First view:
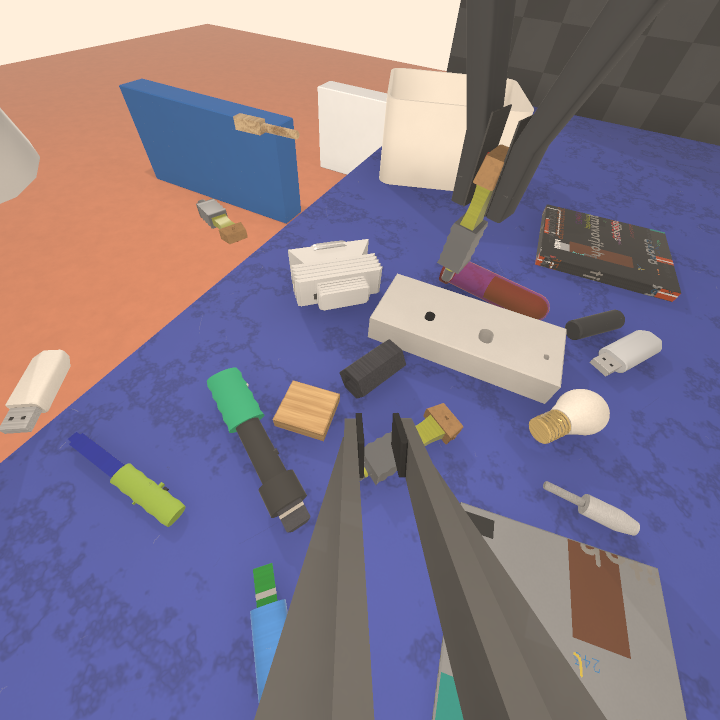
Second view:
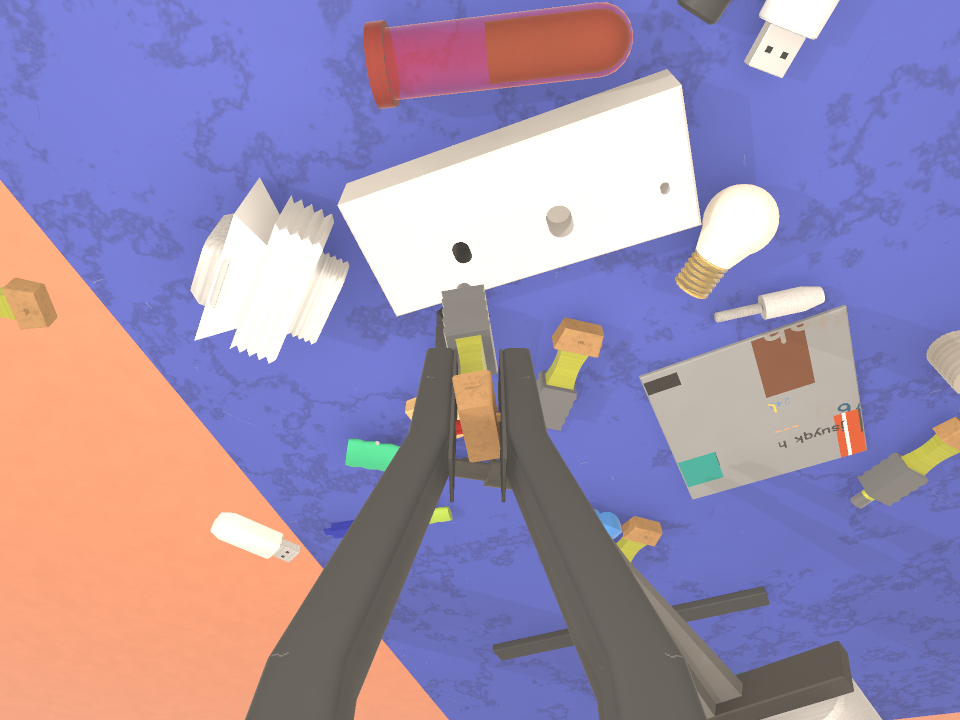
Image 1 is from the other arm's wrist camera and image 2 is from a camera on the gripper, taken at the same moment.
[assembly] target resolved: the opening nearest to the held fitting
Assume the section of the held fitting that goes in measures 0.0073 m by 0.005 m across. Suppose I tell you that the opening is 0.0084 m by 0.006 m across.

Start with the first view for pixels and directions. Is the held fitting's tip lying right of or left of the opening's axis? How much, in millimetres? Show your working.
Tip at (446, 277), opening at (429, 316)
Gap along the axis ≈ 29.2 mm
Pushed straight in, it lands at (434, 315)
Its miss has a component of 4.0 px right
Scale that way ≈ 1.66 px/mm
Offset = 4.0 / 1.66 = 2.4 mm
So: 2.4 mm right

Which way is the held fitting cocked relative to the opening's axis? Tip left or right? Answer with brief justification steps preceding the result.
Tip at (446, 277)
50 mm back along its center line: (487, 186)
If it were straight, that would be at (477, 184)
The difference has a component of 10.8 px right
At about 2.4 px/mm, that's 10.8 / 2.4 = 4.5 mm
Its back end leans asin(4.5 / 50) = 5° that way, so its tip points left
So: left

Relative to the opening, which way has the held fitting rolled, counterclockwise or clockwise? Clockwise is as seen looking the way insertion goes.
clockwise

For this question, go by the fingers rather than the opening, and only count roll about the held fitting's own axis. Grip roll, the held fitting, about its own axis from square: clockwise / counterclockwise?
counterclockwise

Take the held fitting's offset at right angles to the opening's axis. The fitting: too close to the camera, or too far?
Too far

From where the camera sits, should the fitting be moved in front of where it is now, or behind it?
in front
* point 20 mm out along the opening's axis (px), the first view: (437, 291)
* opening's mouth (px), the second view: (462, 252)
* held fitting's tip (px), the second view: (464, 292)
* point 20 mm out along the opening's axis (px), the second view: (460, 283)
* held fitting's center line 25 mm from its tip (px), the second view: (469, 338)
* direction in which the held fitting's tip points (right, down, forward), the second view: [-0.08, -0.59, 0.81]
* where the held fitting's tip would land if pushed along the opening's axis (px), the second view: (466, 246)
